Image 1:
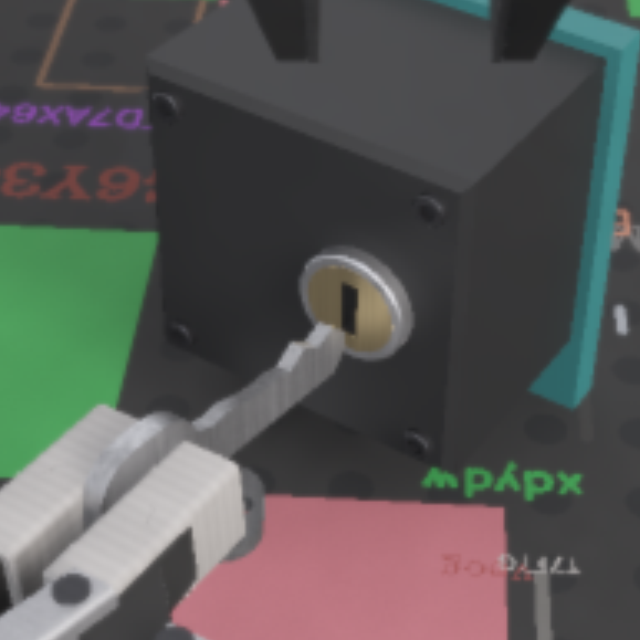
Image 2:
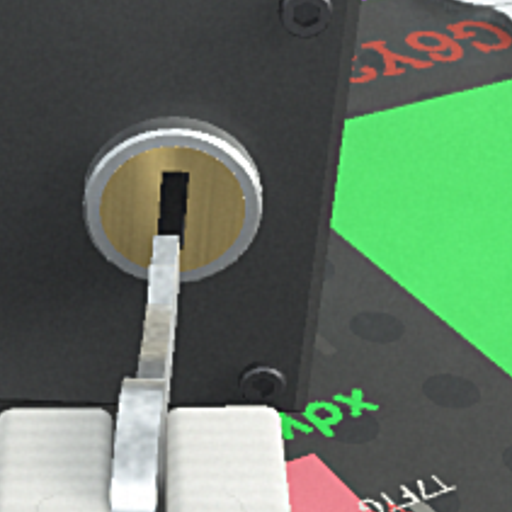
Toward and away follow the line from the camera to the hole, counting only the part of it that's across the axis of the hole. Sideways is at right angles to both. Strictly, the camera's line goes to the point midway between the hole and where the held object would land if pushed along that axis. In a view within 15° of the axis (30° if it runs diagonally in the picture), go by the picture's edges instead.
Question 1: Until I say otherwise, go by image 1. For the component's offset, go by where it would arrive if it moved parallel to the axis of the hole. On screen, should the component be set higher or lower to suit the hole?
higher
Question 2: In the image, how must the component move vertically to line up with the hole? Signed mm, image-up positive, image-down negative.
+1.8 mm
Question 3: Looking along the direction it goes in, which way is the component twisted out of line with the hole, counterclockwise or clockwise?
It's twisted 3° counterclockwise out of line.
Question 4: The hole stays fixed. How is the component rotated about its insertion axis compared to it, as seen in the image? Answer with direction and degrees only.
counterclockwise 3 degrees
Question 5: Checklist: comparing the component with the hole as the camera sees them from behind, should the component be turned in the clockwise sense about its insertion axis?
Yes
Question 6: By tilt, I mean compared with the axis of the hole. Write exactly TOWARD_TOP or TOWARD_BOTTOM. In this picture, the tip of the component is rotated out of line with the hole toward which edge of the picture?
TOWARD_BOTTOM
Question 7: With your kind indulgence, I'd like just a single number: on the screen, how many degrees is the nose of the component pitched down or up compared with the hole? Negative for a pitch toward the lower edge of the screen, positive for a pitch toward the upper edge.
-5°
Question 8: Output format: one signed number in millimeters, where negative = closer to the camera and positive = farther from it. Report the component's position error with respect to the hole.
3.4
